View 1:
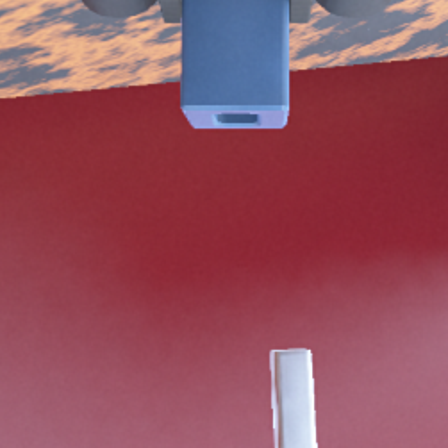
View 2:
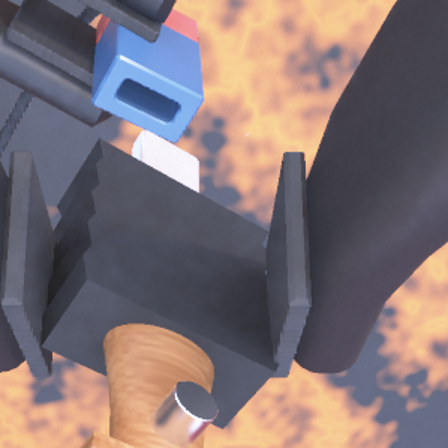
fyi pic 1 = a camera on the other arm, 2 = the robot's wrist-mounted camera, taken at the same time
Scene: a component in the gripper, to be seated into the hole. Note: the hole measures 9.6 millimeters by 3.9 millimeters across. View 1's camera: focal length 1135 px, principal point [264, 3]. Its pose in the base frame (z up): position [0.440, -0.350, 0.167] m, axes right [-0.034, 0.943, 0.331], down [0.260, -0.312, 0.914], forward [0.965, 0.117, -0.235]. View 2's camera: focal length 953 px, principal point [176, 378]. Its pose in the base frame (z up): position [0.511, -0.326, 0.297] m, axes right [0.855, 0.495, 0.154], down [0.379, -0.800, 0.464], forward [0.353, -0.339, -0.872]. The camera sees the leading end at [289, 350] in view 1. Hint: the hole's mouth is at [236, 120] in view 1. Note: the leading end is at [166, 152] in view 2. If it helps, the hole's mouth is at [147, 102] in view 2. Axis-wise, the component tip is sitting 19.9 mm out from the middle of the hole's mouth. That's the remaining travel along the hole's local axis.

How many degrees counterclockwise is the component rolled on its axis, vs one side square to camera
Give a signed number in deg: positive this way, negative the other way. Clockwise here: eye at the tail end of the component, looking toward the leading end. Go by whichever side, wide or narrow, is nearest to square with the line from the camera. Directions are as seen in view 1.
-3.7

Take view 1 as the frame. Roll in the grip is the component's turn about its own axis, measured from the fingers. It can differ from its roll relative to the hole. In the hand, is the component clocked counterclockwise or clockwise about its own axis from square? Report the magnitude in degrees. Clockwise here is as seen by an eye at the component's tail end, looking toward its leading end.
Clockwise, 32.0 degrees

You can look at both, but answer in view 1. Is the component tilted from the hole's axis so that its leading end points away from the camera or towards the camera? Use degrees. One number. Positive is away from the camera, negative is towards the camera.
3.6

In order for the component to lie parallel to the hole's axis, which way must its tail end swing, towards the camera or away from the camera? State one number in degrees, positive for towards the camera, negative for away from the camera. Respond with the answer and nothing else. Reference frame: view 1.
-3.6

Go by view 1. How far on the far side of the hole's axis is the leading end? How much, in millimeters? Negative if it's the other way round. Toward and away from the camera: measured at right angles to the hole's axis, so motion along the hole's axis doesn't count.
0.2

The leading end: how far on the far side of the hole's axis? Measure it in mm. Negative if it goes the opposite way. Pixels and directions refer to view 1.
0.2

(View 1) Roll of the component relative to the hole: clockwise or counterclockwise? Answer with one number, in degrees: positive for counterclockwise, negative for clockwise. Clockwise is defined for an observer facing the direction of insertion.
-2.6

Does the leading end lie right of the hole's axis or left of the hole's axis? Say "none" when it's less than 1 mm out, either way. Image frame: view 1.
Right

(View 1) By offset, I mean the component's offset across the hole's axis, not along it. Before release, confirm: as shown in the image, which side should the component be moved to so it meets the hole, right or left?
Left
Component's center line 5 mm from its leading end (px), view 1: [292, 411]
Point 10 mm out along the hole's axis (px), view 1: [236, 233]
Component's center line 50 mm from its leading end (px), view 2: [157, 414]
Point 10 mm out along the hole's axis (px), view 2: [148, 138]
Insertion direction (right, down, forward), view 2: [-0.03, -0.72, 0.69]
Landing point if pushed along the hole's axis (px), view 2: [163, 77]
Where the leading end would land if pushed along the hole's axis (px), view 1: [288, 120]

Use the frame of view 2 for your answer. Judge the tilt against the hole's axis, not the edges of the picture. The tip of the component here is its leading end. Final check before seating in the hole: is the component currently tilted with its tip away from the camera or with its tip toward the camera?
It is tilted with its tip 4.1° away from the camera.

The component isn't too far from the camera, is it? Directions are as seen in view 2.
No, it isn't.

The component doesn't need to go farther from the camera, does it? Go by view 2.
Yes, it does.

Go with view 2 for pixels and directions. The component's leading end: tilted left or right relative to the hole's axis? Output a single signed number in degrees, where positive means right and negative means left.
1.8
